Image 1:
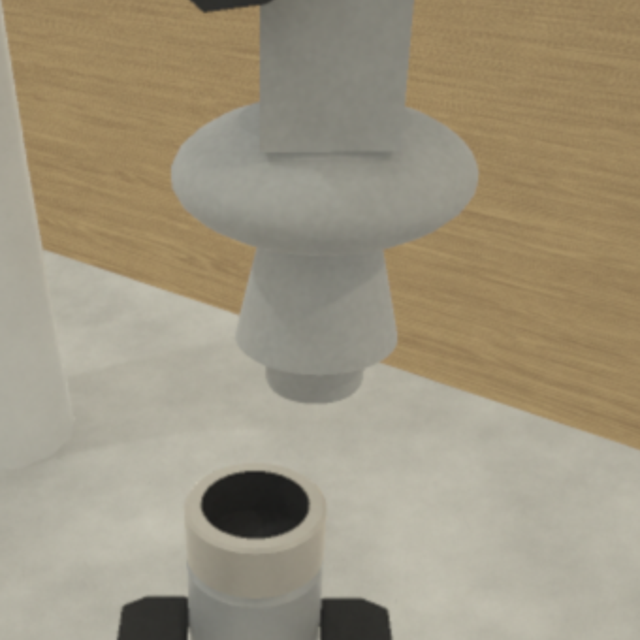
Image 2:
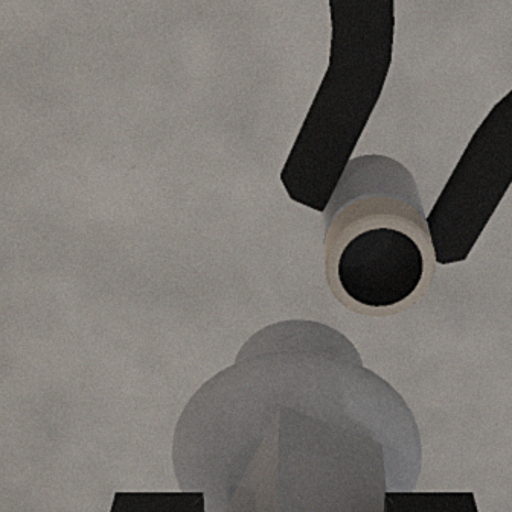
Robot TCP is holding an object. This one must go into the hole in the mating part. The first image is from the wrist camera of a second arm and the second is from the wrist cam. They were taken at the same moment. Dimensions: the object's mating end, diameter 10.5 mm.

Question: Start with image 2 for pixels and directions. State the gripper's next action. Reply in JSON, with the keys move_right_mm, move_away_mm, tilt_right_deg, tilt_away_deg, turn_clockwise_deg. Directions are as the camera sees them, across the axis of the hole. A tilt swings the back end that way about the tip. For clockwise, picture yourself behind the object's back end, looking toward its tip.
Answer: {"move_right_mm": 11.7, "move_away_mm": -8.1, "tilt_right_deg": 1, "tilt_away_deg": -2, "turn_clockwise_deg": 0}
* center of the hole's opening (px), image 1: (255, 503)
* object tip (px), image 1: (313, 380)
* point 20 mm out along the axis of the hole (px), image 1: (256, 332)
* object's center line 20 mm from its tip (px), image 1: (321, 198)
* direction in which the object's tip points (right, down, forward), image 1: [0.02, 0.79, 0.61]
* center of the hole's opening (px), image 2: (380, 268)
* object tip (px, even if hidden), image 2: (298, 354)
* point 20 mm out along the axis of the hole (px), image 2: (392, 342)
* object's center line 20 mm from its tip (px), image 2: (297, 445)
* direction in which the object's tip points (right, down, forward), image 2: [0.01, -0.64, 0.77]
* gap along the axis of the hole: 6.8 mm
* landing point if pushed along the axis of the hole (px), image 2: (298, 329)
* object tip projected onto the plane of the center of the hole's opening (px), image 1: (311, 432)
